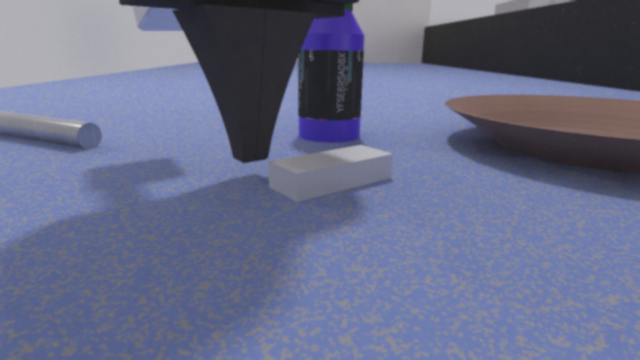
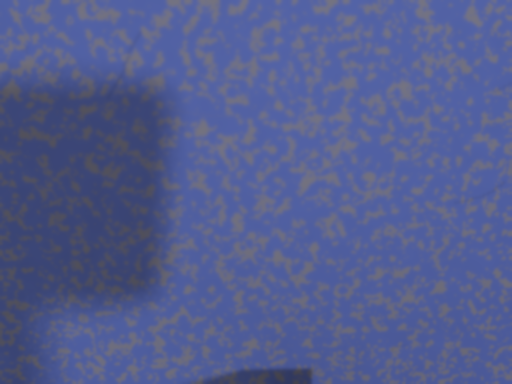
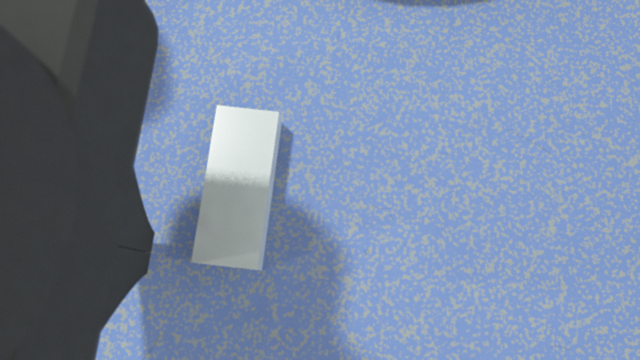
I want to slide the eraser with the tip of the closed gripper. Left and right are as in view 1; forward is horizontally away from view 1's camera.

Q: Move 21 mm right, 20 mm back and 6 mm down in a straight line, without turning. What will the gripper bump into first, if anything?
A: The eraser
